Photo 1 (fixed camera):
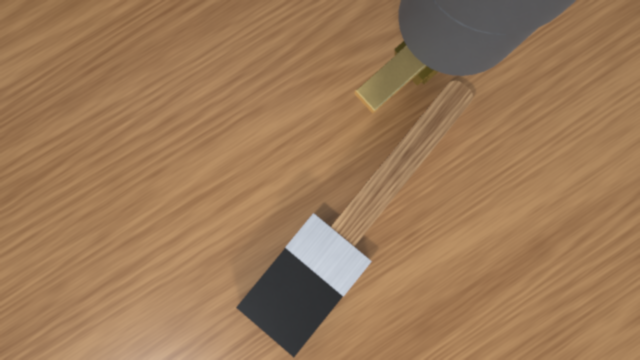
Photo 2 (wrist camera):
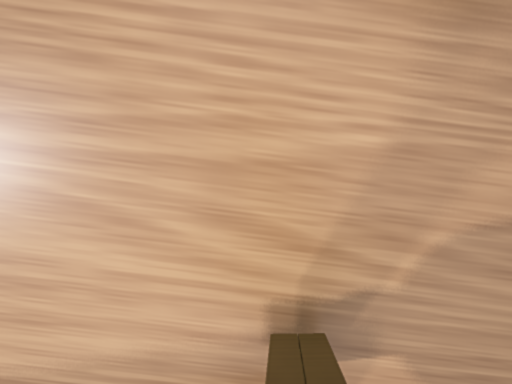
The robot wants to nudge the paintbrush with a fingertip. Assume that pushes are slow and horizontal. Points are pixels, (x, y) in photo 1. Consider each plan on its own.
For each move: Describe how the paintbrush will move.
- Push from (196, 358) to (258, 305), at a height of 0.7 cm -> It slides along with almost no turn.
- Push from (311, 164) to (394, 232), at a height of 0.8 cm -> It slides, and turns clockwise by about 25° (seen from above).
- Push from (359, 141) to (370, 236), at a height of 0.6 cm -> It slides, and turns clockwise by about 20° (seen from above).
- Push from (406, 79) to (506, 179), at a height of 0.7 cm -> It slides, and turns clockwise by about 30° (seen from above).
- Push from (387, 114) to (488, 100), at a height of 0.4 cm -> It slides, and turns clockwise by about 15° (seen from above).
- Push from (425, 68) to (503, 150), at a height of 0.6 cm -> It slides, and turns clockwise by about 25° (seen from above).
